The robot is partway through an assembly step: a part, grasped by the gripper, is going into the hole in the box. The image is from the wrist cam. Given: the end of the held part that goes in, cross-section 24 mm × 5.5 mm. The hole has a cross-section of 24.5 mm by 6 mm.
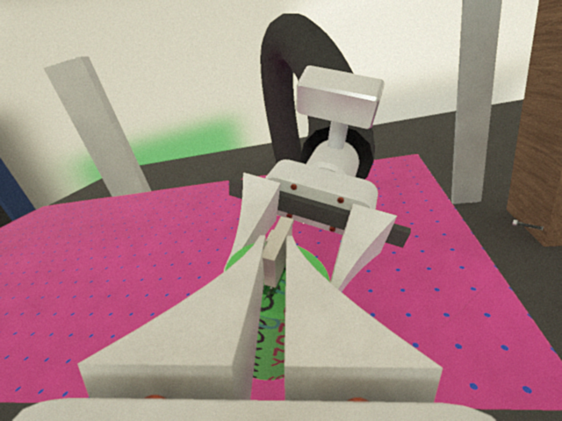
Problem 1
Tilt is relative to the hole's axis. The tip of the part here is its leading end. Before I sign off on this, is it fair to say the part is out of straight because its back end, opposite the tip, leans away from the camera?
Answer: No

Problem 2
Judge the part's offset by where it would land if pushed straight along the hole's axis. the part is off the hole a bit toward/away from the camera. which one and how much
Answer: away, 1.8 mm

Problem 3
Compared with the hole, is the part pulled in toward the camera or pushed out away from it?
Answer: Pushed out

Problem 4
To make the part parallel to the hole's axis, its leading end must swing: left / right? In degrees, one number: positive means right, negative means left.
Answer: -8

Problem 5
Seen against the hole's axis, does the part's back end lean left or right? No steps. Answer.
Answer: Left

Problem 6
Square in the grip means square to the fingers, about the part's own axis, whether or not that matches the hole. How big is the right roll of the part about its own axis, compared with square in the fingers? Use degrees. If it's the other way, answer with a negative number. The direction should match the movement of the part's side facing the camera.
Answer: -18
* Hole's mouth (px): x=275, y=276
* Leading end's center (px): x=278, y=265
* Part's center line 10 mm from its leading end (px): x=278, y=251
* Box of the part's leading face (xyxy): [263, 246, 292, 288]
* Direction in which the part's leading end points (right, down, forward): [0.01, 0.77, 0.64]
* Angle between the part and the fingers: 70°
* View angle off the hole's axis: 45°
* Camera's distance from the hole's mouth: 13.8 cm
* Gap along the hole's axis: 5.6 mm
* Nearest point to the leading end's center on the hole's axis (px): x=277, y=268
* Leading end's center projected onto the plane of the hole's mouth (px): x=277, y=274
